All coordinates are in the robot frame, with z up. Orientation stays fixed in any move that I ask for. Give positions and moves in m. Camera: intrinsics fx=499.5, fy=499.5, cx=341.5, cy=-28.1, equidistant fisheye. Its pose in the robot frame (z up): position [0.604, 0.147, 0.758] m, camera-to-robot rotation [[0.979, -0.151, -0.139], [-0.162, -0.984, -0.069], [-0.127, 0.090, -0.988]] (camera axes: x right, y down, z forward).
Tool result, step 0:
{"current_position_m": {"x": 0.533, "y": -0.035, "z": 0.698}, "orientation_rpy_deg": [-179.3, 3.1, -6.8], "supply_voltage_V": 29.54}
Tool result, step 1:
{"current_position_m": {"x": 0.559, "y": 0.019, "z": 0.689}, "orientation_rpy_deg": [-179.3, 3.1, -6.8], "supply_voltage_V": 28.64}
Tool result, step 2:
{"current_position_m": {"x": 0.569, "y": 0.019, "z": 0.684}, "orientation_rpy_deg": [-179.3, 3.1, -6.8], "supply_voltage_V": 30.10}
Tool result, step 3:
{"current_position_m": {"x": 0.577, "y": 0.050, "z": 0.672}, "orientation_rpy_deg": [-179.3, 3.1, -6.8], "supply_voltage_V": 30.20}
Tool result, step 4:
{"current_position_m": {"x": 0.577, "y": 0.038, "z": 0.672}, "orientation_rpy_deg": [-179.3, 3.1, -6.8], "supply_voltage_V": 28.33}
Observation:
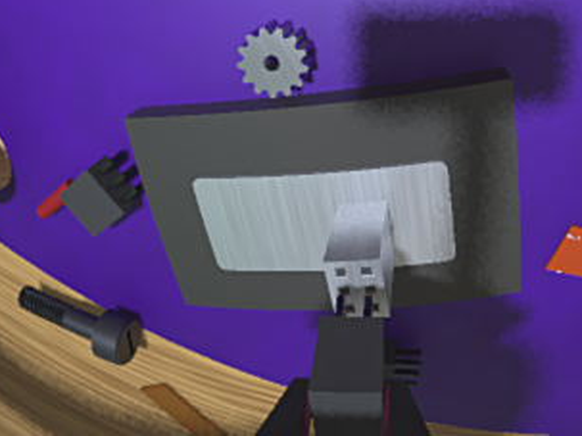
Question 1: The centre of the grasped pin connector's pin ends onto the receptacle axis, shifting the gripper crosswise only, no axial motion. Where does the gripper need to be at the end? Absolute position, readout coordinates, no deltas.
{"x": 0.577, "y": 0.042, "z": 0.672}
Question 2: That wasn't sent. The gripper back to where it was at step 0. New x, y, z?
{"x": 0.533, "y": -0.035, "z": 0.698}
